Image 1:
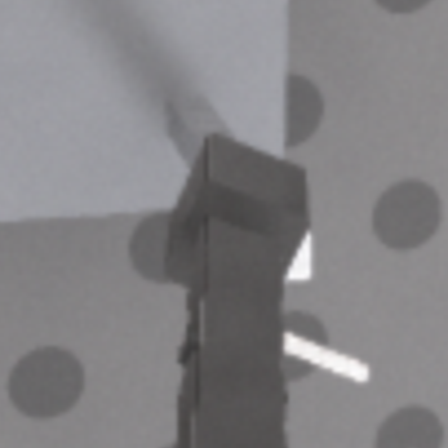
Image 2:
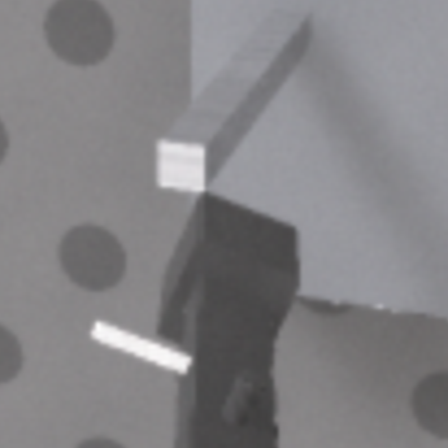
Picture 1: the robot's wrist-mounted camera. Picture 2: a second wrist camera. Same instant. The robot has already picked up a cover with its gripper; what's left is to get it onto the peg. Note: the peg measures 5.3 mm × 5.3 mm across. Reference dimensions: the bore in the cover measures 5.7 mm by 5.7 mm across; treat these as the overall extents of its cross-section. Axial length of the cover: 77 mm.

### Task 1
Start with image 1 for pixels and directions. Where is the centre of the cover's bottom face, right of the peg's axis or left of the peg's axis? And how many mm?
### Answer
6.1 mm left

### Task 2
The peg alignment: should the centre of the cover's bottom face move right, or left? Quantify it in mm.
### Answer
6.1 mm right

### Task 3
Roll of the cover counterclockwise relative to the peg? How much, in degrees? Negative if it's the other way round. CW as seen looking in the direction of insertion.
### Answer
-21

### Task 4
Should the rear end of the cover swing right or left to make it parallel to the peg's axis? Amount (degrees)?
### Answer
15° right

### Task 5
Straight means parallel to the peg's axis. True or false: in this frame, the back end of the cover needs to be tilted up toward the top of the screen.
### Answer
True

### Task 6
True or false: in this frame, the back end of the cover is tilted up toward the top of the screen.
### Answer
False

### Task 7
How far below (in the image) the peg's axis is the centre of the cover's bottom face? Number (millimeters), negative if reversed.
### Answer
-8.7

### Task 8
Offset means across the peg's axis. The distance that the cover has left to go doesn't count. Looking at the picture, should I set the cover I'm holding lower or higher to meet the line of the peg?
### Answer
lower
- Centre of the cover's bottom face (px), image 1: (238, 195)
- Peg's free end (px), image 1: (287, 258)
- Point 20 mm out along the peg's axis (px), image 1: (343, 337)
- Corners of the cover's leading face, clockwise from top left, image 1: (209, 128), (309, 168), (266, 260), (167, 221)
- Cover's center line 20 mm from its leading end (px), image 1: (235, 279)
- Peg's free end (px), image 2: (181, 166)
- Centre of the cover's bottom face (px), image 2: (230, 253)
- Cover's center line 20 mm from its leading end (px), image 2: (227, 337)
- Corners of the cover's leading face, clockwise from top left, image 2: (201, 188), (299, 227), (257, 317), (161, 279)
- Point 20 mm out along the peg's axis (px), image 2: (121, 242)
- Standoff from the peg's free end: 2.1 mm
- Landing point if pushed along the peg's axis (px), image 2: (235, 245)
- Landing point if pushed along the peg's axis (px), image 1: (233, 188)

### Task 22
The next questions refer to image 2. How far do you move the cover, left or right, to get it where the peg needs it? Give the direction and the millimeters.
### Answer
6.1 mm left

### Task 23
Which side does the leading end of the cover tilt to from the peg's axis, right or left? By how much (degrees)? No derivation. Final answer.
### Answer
15° left

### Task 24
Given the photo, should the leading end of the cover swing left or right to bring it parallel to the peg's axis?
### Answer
Right
